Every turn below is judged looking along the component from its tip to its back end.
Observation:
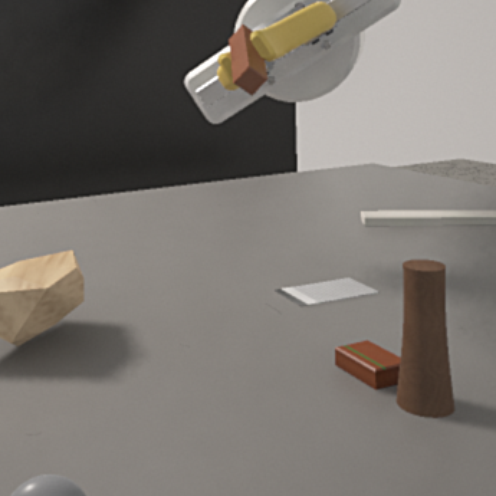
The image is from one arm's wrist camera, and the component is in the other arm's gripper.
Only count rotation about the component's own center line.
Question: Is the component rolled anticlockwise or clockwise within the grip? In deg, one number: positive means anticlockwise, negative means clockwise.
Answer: +15.5
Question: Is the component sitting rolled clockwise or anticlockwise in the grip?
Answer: anticlockwise
